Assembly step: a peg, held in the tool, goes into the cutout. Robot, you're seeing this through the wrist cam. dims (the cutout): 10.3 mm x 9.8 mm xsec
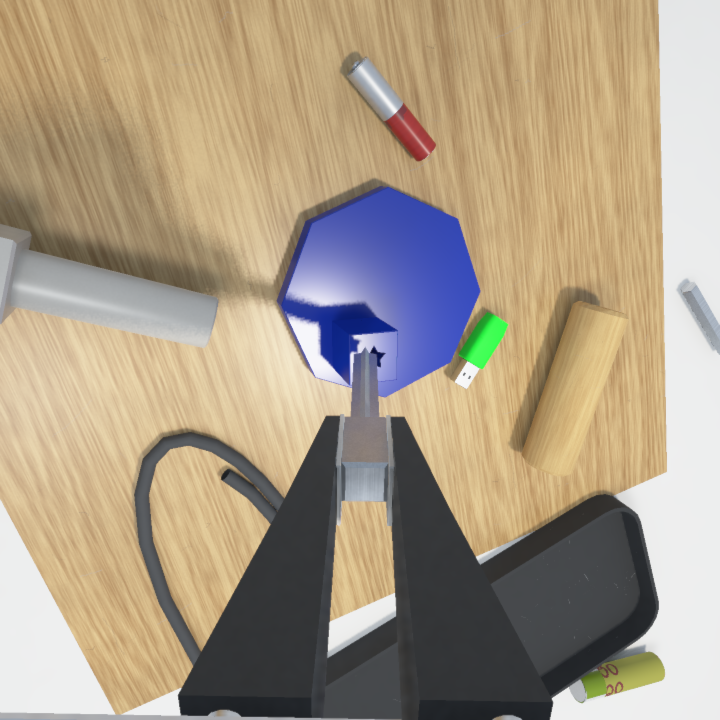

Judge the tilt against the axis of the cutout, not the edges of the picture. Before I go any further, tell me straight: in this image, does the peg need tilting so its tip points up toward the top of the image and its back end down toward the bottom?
No

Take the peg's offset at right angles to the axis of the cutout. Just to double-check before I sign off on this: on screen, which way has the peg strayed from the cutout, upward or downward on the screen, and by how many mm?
Upward, 3.5 mm

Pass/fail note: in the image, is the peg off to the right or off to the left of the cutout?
Off to the left

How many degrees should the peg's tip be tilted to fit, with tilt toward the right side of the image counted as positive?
-20°

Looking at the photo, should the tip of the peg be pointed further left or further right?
It should be pointed further left.

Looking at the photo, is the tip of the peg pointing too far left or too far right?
It's pointing too far right.
